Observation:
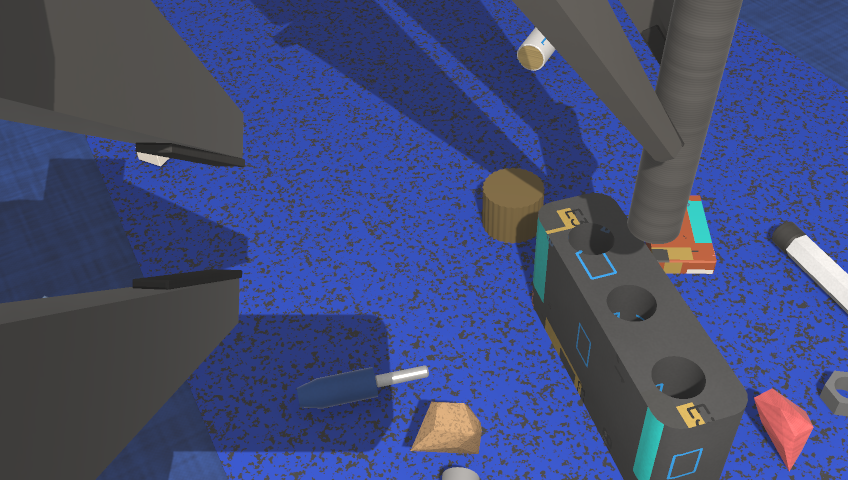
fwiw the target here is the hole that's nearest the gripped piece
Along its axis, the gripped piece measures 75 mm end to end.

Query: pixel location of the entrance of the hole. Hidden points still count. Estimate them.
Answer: (631, 302)
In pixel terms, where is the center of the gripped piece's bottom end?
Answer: (653, 225)
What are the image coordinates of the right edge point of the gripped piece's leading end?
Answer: (680, 231)
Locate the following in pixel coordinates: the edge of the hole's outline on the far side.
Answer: (635, 285)
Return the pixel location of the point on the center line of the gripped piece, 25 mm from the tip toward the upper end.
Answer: (670, 156)
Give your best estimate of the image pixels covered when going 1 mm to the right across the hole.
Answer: 3.4
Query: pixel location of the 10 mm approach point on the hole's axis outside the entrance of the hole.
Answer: (636, 280)
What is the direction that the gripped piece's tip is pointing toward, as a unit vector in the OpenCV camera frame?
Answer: [0.00, 0.71, 0.71]
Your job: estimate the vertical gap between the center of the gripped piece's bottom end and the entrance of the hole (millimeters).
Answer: 29.4
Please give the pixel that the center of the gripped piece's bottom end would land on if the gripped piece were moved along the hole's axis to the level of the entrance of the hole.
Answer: (639, 296)
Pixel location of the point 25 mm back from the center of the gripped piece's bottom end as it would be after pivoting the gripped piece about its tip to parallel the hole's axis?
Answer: (667, 155)
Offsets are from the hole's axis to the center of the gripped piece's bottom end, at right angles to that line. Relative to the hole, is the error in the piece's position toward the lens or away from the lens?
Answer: Away from the lens
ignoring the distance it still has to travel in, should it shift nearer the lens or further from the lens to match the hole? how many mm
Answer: nearer the lens, 3.2 mm
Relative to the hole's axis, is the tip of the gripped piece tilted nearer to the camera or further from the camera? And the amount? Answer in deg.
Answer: 0 deg
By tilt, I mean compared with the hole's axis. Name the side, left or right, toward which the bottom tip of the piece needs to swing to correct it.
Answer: right
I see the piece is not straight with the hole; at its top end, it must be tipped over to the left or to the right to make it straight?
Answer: It must be tipped to the left.
